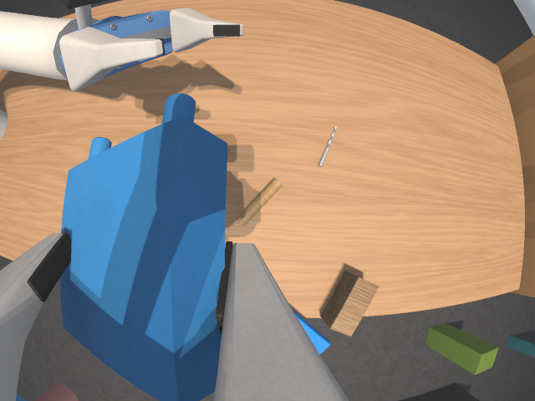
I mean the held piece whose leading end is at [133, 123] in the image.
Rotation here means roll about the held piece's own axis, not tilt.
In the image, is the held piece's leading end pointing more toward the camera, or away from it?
away
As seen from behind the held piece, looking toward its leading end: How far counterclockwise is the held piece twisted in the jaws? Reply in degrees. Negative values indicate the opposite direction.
28
